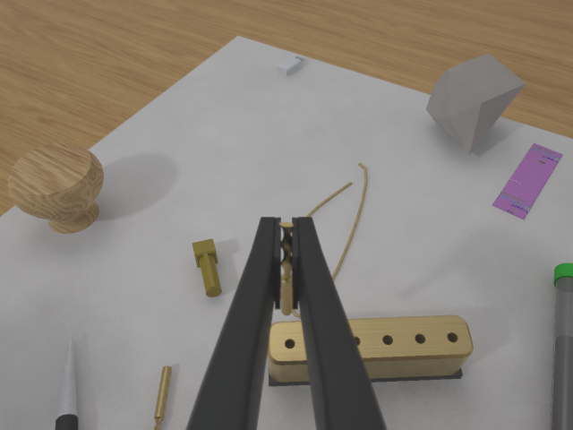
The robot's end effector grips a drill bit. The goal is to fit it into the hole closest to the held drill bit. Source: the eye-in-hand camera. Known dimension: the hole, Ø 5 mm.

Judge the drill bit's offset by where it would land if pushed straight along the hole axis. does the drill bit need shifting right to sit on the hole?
yes
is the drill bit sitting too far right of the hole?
no
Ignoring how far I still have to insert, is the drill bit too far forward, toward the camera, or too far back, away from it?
It's too far back.
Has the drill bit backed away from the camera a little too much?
Yes
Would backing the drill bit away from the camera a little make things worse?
Yes
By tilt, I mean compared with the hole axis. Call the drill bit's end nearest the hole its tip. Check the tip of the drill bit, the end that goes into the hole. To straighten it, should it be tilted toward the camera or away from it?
Away from it
